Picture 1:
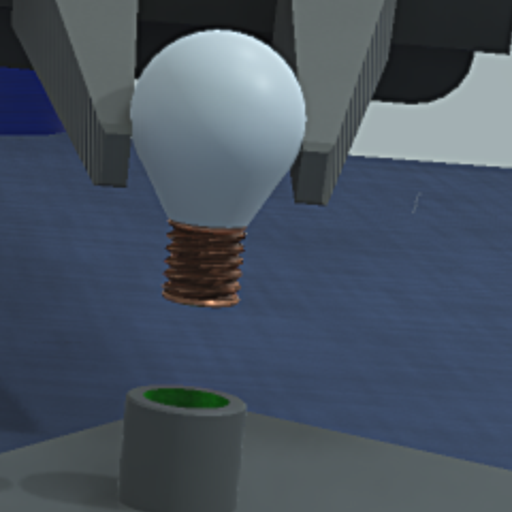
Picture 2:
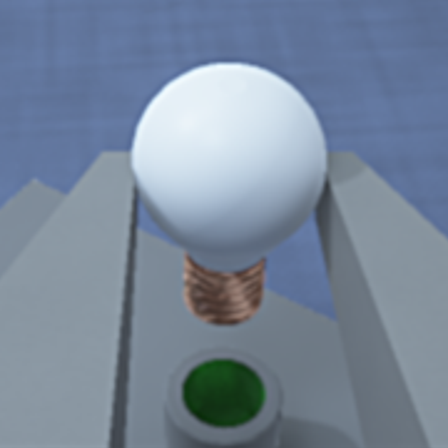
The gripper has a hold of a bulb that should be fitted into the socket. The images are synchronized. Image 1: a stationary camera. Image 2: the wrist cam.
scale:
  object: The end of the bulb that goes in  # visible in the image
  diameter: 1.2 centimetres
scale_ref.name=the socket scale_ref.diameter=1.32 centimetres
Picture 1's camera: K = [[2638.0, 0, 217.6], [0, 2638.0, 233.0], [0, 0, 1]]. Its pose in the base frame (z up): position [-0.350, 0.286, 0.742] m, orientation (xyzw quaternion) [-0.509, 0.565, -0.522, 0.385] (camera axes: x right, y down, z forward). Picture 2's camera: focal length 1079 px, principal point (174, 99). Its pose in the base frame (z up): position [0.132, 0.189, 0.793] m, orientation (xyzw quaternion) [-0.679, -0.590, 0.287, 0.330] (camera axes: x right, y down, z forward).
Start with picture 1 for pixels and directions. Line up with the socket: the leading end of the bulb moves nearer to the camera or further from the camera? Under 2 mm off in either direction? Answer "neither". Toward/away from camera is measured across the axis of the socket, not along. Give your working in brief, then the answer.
Picture 1: lower end at (200, 300), socket at (186, 398)
Picture 2: lower end at (223, 297), socket at (223, 392)
Let g be the gap along the axis, d the offset away from picture 1's camera, and s the offset to the right in picture 1
s ≈ 0.6 mm
In picture 1 it looks 14.6 mm out along the axis: 0.98 g + 0.22 d = 14.6
In picture 2 it looks 13.6 mm out along the axis: 0.6 g - 0.8 d - 0.01 s = 13.6
Solving: g = 16.0 mm, d = -5.0 mm
Final answer: further
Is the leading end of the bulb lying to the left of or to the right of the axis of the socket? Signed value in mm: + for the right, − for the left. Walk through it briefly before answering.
Lower end at (200, 300), socket at (186, 398)
Gap along the axis ≈ 16.1 mm
Pushed straight in, it lands at (189, 406)
Its miss has a component of 3.9 px to the right
Scale that way ≈ 6.68 px/mm
Offset = 3.9 / 6.68 = 0.6 mm
Final answer: 0.6
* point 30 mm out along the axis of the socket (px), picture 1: (205, 202)
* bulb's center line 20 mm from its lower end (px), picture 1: (213, 166)
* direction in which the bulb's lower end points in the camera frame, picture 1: [-0.10, 0.98, 0.16]
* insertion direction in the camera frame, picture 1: [-0.10, 0.98, 0.16]
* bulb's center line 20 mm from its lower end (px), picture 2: (227, 199)
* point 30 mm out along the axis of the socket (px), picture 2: (229, 257)
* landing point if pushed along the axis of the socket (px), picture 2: (220, 366)
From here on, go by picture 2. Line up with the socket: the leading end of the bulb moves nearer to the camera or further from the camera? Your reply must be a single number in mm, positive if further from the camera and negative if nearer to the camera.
-5.0
